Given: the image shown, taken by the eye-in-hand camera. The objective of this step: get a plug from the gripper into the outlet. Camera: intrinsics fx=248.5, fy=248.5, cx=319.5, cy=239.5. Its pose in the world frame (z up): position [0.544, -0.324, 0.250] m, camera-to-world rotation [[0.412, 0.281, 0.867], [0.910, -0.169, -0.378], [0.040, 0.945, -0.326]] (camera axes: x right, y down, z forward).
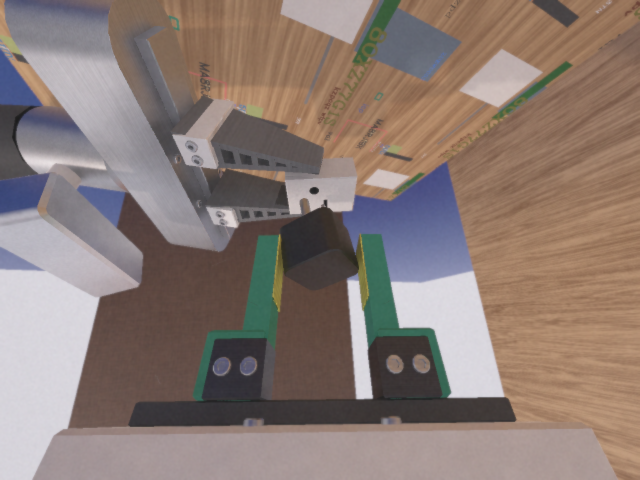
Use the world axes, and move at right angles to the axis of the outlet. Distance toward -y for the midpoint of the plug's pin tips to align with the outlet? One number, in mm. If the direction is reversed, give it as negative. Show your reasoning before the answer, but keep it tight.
Move to the right ≈ 3.0 mm, along [0.41, 0.91, -0.04]
Move away from the viewer ≈ 7.0 mm, along [0.88, -0.38, 0.29]
y: 3.0 × 0.91 + 7.0 × -0.38 = 0.1 mm
Final answer: -0.1
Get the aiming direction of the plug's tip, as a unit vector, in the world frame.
[0.20, -0.24, -0.95]
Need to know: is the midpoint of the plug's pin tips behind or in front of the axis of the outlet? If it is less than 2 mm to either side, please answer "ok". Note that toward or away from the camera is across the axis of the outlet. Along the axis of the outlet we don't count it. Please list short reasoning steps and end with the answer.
Tip at (309, 207), outlet at (314, 198)
Gap along the axis ≈ 13.2 mm
Pushed straight in, it lands at (308, 189)
Its miss has a component of 9.1 px toward the viewer
Scale that way ≈ 1.3 px/mm
Offset = 9.1 / 1.3 = 7.0 mm
Final answer: in front
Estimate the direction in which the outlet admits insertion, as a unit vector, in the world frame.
[0.25, -0.15, -0.96]
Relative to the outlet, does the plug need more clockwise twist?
Yes.
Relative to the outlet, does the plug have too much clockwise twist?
No.
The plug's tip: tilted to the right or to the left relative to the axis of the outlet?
left
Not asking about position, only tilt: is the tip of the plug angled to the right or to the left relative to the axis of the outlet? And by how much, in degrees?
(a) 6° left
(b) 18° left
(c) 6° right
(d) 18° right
a
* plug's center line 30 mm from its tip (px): (320, 255)
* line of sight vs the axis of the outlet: 45°
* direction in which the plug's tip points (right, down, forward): [-0.18, -0.80, 0.57]
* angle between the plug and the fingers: 10°
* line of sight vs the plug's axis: 47°
